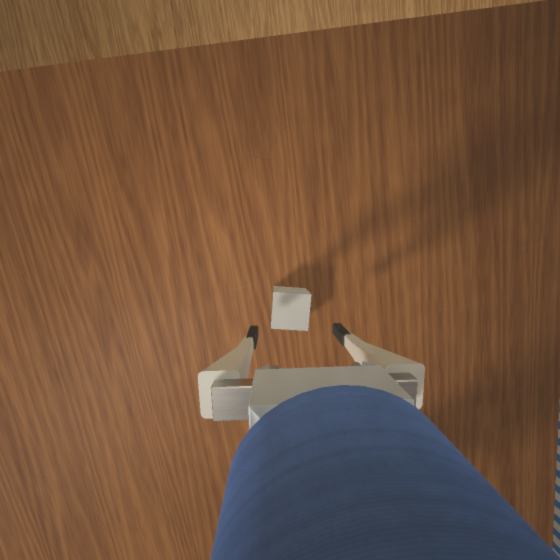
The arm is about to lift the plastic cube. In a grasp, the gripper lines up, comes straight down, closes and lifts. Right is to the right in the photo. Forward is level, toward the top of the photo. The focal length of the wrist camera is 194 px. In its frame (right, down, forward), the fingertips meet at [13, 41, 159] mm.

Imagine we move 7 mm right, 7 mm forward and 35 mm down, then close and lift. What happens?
It's held firmly, and lifts cleanly.

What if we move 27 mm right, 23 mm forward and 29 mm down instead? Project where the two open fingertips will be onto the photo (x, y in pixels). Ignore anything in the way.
[289, 295] and [352, 293]

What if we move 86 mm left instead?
[151, 331] and [227, 329]

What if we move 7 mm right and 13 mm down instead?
[267, 324] and [336, 322]

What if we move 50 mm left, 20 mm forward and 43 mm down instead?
[212, 296] and [272, 295]

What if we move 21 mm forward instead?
[258, 305] and [333, 303]

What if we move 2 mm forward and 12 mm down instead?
[259, 323] and [328, 321]

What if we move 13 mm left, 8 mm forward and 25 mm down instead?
[247, 312] and [311, 310]
